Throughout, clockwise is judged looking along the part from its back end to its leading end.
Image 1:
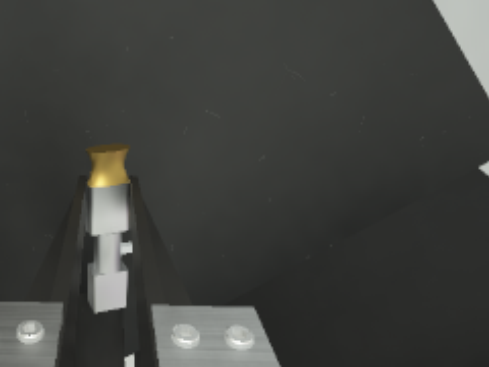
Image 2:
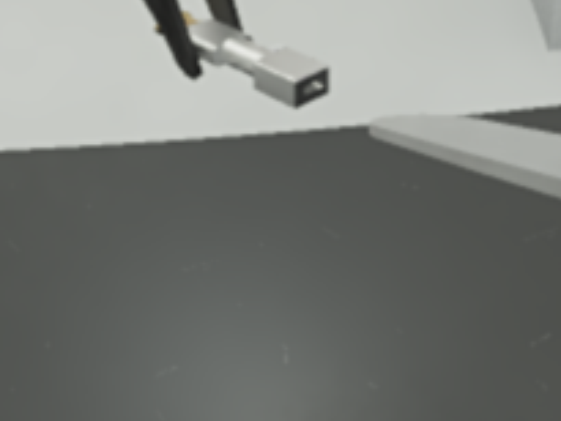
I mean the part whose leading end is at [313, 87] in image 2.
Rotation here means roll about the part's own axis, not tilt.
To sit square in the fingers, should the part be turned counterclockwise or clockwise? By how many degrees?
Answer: Clockwise, 18°
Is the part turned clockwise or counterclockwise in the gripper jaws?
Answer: Counterclockwise
